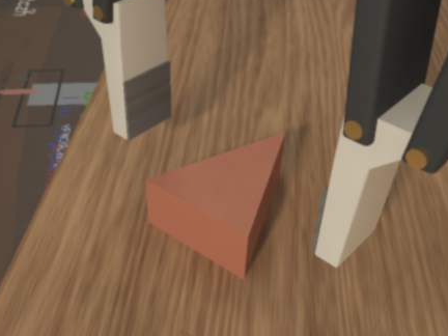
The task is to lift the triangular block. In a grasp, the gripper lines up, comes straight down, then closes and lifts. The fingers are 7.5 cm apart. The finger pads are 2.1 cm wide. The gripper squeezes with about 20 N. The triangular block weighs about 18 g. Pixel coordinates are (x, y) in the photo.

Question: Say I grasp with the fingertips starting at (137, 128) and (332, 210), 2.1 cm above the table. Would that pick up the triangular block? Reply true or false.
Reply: false
